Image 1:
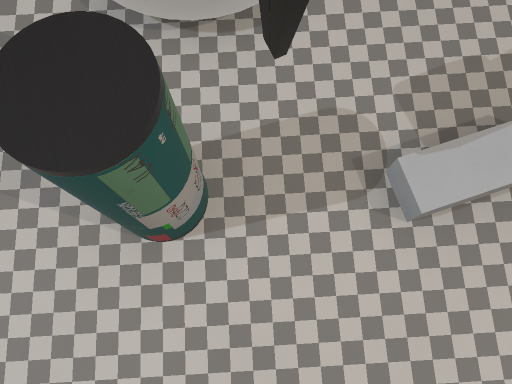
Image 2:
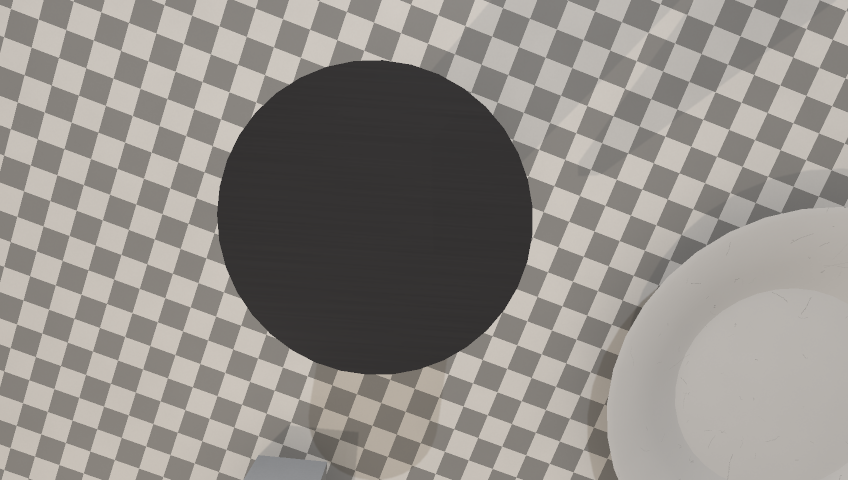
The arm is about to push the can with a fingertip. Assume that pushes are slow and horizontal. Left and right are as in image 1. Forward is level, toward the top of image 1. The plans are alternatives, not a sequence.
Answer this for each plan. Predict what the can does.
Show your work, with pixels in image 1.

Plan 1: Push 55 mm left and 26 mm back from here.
Center of mass: (132, 160)
Path: (274, 49) to (119, 114)
The push is 109 mm up, and the edge of the base is 26 mm past the center of mass.
Tipping takes table friction over about 0.2, and most tables have more.
Answer: It starts to tip over.

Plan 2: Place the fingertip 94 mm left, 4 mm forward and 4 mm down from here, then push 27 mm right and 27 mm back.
Center of mass: (132, 160)
Path: (25, 45) to (89, 110)
The push is 105 mm up, and the edge of the base is 26 mm past the center of mass.
Tipping takes table friction over about 0.2, and most tables have more.
Answer: It starts to tip over.
